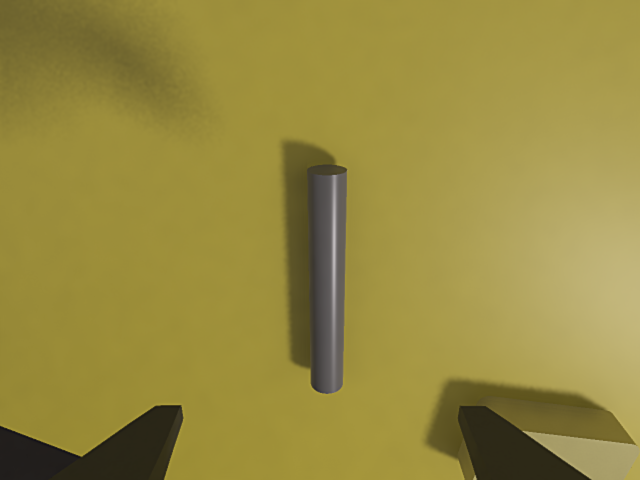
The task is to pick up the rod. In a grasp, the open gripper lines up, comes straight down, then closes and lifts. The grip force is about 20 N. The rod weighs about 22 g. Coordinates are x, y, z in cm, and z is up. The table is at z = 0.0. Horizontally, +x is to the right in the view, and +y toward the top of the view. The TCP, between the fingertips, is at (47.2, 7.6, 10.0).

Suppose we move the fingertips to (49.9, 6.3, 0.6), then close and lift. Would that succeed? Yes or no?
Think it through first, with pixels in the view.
Open fingertips: (296, 283) and (458, 283)
Their height above the table: 0.6 cm
Way in: clear.
The fingers overlap it by 1.1 cm from their tips.
Width at the pads: 1.6 cm
Once gripped, the pads press on it head-on.
Weight: about 22 g
Center of mass: (327, 287), 0.1 cm horizontally from the middle of where it's gripped
The pads can hold that.
Answer: Yes

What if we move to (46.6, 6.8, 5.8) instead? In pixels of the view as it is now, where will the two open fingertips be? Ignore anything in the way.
(197, 343) and (406, 343)

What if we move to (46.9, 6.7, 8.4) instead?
(188, 396) and (430, 396)

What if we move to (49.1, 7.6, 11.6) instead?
(242, 459) and (554, 460)

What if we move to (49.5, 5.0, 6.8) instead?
(277, 401) and (489, 401)

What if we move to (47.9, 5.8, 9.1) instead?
(219, 435) and (466, 435)

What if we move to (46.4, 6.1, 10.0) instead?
(158, 452) and (421, 452)

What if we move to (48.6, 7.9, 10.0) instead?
(229, 403) and (508, 403)
